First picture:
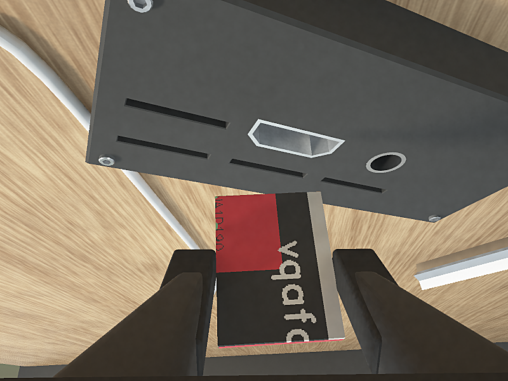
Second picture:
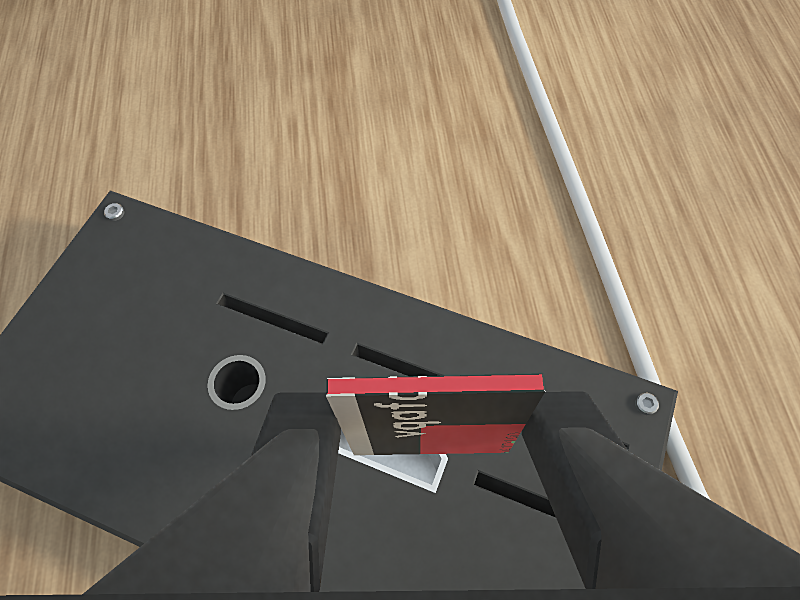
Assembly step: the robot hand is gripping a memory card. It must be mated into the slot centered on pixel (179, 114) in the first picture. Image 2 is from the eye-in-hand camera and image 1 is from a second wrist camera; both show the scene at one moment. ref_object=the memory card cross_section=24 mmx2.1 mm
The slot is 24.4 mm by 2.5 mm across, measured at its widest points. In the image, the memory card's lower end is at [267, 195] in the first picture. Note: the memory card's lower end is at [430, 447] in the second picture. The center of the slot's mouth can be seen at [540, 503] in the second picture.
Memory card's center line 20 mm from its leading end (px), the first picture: [275, 281]
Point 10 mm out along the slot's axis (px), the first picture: [177, 149]
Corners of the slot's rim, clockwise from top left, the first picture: [126, 98], [229, 123], [225, 128], [125, 105]
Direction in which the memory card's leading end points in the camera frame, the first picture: [-0.06, -0.87, 0.50]
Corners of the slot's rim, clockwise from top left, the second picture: [478, 471], [609, 523], [606, 537], [474, 484]
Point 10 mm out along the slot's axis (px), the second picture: [552, 493]
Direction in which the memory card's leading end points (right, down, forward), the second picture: [0.03, 0.43, 0.90]
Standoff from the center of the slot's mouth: 19.3 mm
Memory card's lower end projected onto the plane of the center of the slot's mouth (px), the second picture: [426, 473]
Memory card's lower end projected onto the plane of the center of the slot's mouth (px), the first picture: [263, 127]
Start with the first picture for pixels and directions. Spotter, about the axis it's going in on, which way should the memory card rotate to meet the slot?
Clockwise
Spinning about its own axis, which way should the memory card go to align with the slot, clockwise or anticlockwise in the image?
It should go clockwise.
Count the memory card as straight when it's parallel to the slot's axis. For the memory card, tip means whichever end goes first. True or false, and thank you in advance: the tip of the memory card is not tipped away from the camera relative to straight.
False
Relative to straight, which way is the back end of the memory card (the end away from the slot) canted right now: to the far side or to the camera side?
Camera side
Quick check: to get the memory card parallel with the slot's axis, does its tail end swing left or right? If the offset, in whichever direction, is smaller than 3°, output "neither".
neither
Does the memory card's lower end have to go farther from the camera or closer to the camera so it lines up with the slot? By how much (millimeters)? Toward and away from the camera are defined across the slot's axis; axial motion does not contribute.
4.6 mm closer
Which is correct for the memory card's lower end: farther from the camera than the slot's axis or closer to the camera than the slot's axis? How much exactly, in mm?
4.6 mm farther
